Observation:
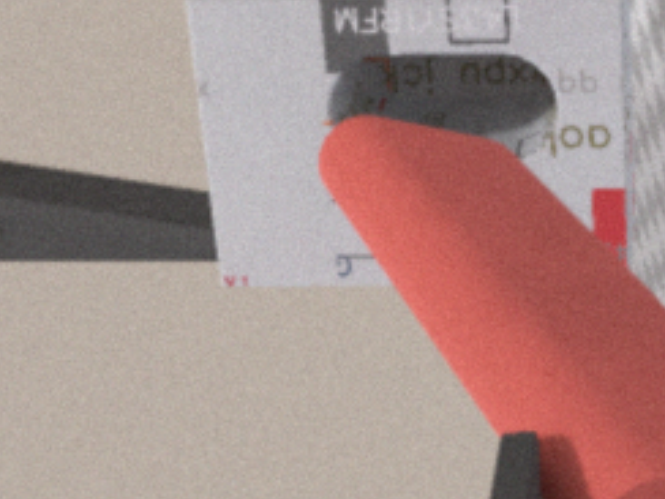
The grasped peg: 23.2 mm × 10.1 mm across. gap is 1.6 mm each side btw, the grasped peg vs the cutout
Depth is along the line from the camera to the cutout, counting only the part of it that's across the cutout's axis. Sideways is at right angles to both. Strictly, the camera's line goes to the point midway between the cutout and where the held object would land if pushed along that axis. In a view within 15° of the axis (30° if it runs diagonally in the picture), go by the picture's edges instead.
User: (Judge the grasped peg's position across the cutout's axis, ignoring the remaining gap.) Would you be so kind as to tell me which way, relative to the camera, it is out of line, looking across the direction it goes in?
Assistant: Away from the camera
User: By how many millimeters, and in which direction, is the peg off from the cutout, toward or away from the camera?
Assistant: 2.3 mm away from the camera
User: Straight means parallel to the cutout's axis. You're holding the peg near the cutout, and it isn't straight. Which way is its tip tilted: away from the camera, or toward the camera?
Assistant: away
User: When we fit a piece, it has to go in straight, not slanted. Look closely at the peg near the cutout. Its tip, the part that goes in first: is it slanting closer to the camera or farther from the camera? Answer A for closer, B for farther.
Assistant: B
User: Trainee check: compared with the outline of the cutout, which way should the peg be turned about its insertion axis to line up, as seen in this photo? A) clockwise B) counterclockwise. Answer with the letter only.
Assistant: B
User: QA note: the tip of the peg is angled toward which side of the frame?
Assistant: Left
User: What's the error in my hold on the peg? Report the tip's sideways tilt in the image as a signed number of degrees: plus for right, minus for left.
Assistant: -20°
